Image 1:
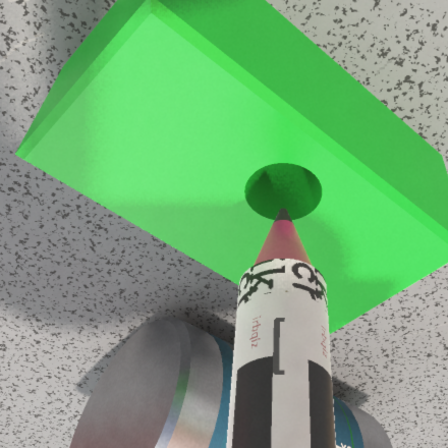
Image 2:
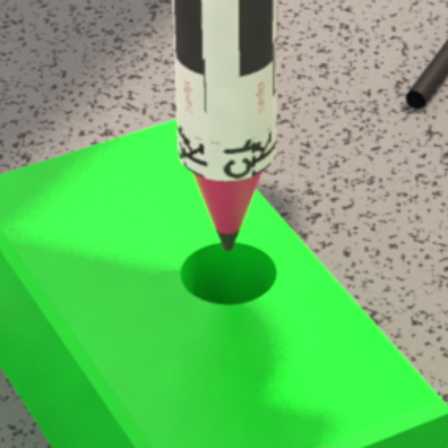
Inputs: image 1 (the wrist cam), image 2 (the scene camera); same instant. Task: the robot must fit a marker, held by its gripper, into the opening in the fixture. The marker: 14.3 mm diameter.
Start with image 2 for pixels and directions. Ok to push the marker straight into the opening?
Yes. It's lined up and straight, so push it straight in.
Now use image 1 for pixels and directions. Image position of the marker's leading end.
x=283, y=210
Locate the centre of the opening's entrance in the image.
x=283, y=193
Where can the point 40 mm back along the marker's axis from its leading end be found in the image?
x=281, y=411
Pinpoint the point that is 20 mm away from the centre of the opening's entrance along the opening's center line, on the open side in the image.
x=282, y=272
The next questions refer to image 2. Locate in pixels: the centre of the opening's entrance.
x=228, y=272
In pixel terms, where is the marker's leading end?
x=228, y=248
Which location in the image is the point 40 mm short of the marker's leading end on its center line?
x=225, y=23
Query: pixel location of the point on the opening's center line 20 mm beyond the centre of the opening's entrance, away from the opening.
x=226, y=168
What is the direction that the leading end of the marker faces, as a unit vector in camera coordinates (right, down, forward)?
[0.00, 0.73, 0.68]
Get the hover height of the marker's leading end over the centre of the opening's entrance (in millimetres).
4.9 mm
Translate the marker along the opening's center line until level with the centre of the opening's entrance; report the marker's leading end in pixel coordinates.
x=228, y=272
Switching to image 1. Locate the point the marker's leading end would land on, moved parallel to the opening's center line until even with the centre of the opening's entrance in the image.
x=283, y=193
